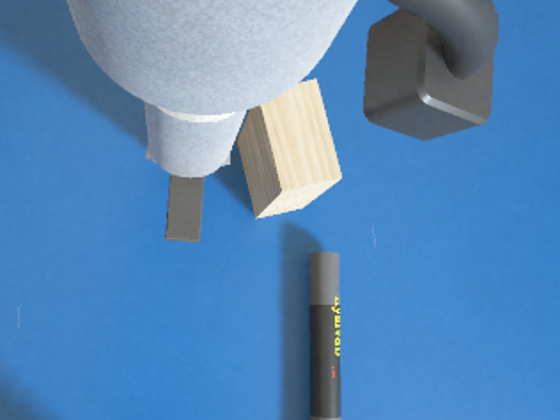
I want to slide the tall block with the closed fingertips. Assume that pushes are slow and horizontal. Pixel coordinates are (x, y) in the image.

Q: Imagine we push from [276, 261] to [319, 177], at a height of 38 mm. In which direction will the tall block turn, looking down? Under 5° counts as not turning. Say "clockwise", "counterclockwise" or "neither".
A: counterclockwise
